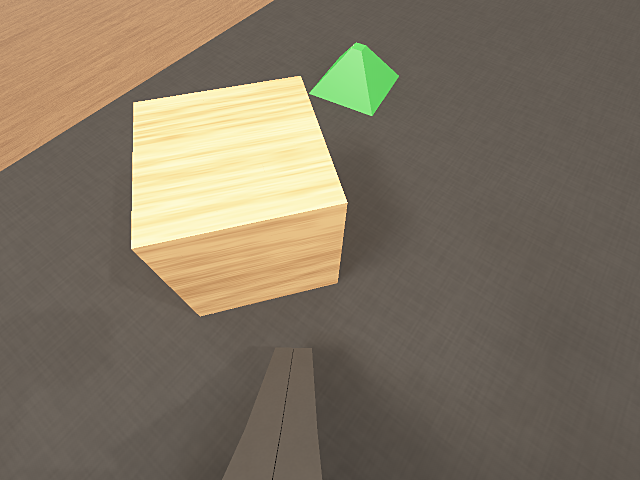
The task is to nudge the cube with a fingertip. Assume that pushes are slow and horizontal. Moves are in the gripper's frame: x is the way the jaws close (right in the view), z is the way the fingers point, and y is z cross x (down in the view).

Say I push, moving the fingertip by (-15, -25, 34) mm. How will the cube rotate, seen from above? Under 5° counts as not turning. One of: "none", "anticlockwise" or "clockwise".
none
